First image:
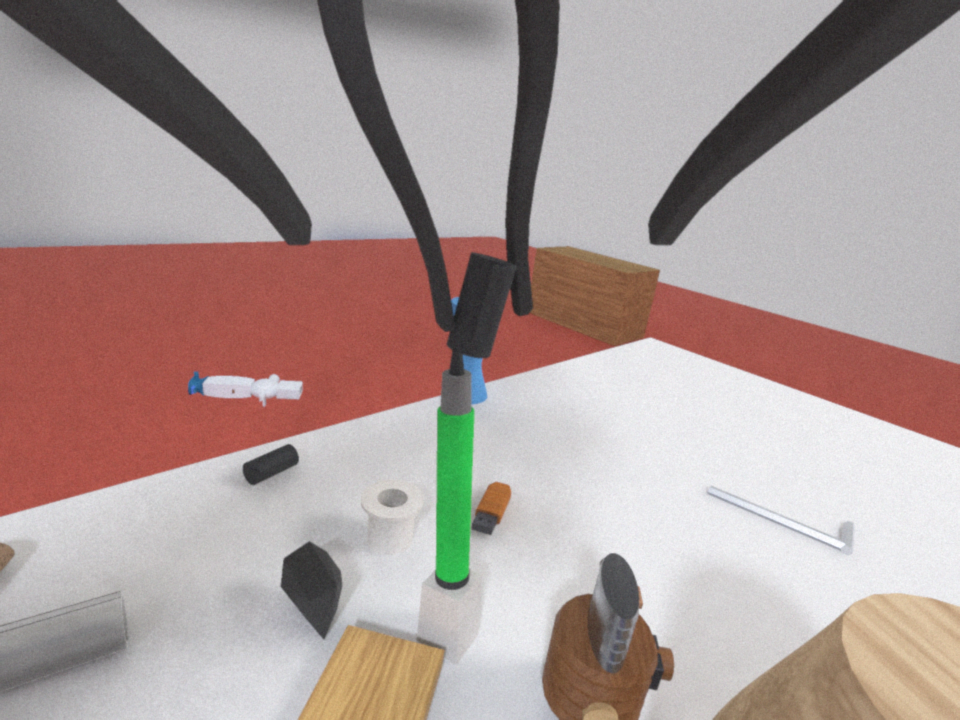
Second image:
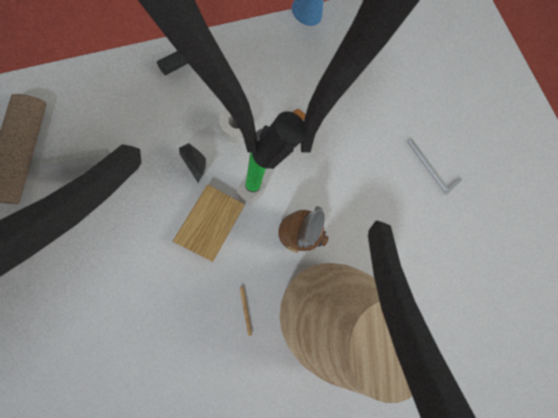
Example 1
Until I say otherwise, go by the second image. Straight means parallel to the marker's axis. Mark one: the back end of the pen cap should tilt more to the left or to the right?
left
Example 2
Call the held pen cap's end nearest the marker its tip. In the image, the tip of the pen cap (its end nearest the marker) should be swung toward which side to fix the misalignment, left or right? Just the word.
right
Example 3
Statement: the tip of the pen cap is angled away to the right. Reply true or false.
false
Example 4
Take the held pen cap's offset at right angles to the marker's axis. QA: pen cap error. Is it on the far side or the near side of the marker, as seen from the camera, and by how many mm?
Near side, 19.0 mm
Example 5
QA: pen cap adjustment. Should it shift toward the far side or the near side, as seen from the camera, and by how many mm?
Far side, 19.0 mm
